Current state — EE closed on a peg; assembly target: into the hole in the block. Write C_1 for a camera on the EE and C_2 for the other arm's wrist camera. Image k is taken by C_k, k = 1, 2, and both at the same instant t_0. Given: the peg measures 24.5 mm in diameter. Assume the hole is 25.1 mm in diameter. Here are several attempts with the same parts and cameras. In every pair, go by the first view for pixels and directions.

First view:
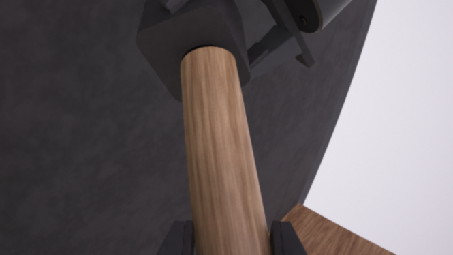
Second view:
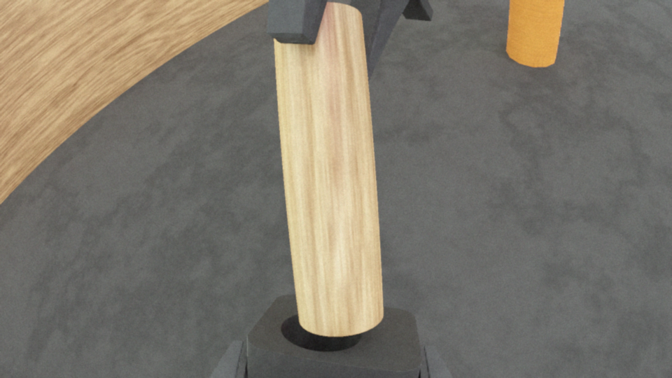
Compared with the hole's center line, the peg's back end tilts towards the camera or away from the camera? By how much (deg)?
9 deg away

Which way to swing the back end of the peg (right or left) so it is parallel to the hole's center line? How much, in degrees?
5 deg left

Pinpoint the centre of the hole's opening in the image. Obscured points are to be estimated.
[207, 65]

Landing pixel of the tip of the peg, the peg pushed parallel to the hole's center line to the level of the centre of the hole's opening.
[207, 55]

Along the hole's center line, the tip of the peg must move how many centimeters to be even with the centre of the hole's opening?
0.7 cm

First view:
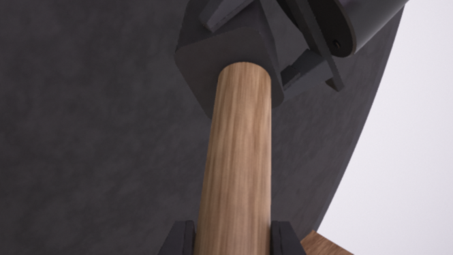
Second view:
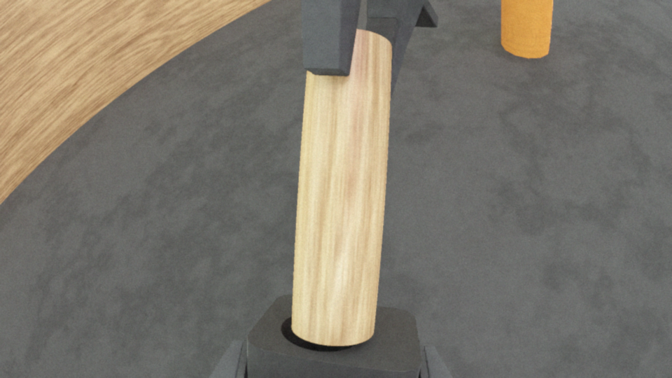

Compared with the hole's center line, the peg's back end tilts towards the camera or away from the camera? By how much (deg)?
4 deg away

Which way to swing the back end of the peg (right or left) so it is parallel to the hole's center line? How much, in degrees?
4 deg right

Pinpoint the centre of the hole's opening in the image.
[242, 85]

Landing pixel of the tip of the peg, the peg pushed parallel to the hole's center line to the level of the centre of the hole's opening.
[244, 78]

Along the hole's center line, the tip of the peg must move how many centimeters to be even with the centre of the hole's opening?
0.2 cm

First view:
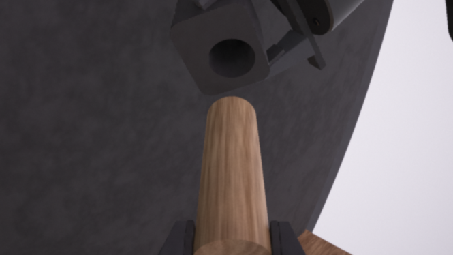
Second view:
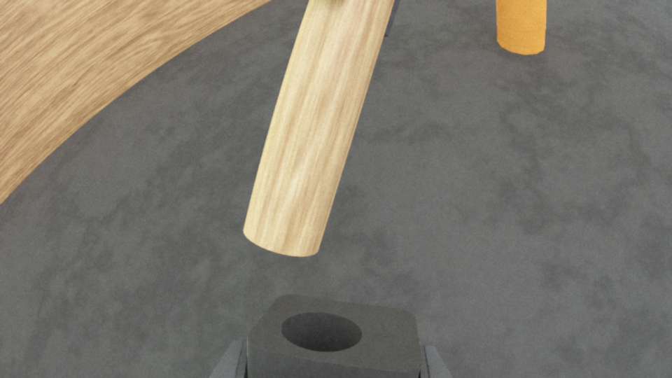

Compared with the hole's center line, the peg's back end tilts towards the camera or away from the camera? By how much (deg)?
12 deg towards

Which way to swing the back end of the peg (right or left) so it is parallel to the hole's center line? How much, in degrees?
1 deg right

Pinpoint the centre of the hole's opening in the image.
[231, 59]

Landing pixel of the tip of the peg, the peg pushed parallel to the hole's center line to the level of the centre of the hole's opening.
[230, 85]

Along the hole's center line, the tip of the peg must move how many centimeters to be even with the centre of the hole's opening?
2.6 cm

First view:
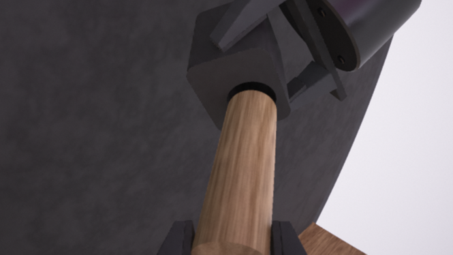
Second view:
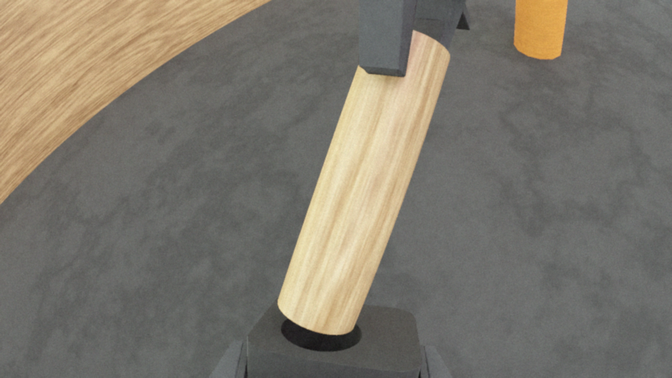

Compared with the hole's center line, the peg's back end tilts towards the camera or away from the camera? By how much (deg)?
12 deg towards

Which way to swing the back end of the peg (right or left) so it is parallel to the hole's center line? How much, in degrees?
6 deg right

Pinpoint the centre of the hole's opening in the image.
[251, 100]

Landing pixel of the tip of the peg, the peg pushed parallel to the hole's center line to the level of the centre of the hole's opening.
[251, 103]

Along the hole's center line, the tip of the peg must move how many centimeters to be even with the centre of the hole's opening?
0.6 cm
